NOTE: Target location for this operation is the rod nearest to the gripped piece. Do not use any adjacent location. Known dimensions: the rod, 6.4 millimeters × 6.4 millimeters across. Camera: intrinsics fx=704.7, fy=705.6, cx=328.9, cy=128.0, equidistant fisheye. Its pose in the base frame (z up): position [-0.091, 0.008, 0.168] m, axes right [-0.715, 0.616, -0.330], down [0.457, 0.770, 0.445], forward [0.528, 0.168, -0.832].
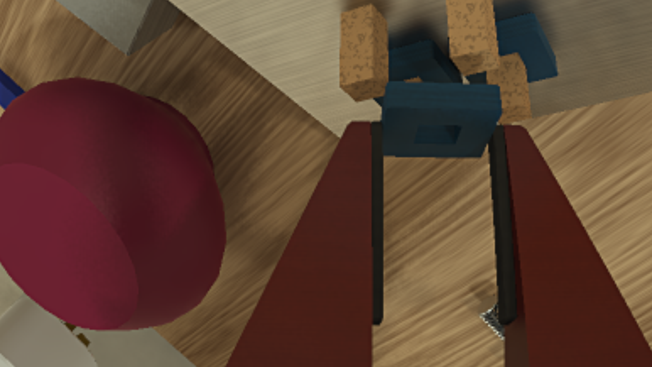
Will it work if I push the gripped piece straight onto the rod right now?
Not yet. Turn the gripped piece 30 deg counterclockwise, as seen from its back end. Shift the gripped piece 6.9 mm right and 1.7 mm to the near side. Then guide it straight on.

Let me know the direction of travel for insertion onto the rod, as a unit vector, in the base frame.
[-0.19, -0.60, -0.78]

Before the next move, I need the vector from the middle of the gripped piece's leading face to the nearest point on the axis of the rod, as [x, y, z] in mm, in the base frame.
[-6.6, 2.6, -0.4]

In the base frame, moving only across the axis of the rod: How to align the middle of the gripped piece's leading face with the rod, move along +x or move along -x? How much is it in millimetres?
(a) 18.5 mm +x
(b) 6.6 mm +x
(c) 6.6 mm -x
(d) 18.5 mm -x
c
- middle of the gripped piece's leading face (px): (436, 109)
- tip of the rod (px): (475, 62)
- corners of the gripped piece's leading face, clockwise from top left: (386, 80), (500, 83), (478, 134), (378, 131)
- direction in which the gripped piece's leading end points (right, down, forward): [0.02, -0.90, 0.45]
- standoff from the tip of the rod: 7.1 mm
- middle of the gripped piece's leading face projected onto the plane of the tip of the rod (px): (434, 71)
